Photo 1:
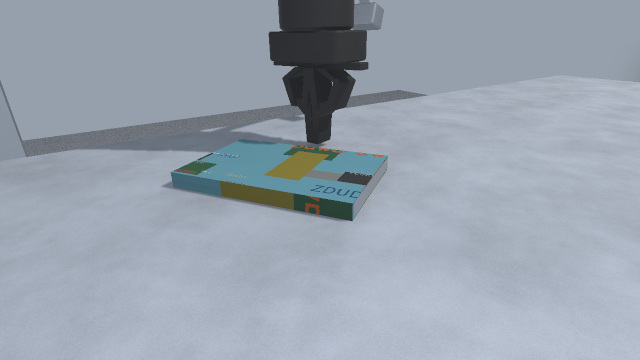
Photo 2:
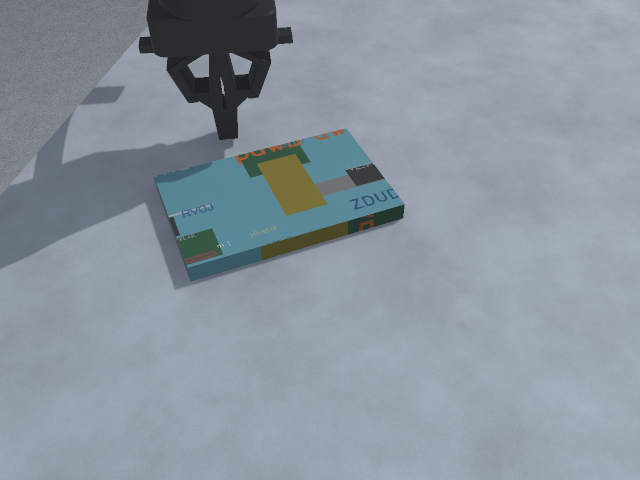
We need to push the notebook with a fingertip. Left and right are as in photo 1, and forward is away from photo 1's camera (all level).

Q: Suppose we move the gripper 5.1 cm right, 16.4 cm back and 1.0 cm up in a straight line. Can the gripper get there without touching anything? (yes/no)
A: no
